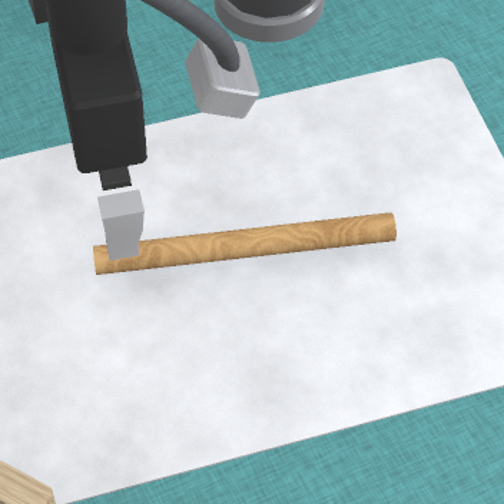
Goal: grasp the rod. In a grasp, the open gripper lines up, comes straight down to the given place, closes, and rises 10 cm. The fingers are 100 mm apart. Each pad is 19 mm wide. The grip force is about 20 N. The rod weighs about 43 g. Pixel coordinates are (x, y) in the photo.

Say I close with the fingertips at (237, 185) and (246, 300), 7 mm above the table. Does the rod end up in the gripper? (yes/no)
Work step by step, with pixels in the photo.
Way in: clear.
The fingers overlap it by 14 mm from their tips.
Width at the pads: 21 mm
Once gripped, the pads press on it head-on.
Weight: about 43 g
Center of mass: (244, 243), 1 mm horizontally from the middle of where it's gripped
The pads can hold that.
Answer: yes
